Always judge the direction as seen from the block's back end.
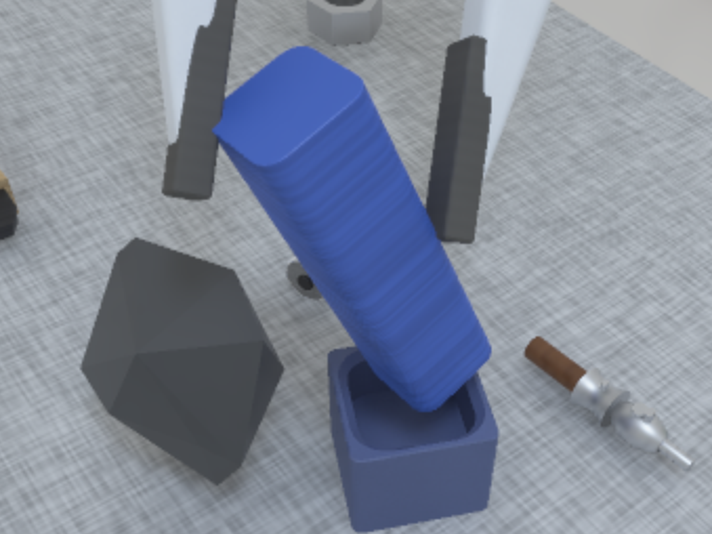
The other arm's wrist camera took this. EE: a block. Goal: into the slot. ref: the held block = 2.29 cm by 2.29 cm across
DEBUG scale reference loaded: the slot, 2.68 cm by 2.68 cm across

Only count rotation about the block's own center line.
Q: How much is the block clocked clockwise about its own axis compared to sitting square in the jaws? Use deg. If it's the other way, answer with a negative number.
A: -28
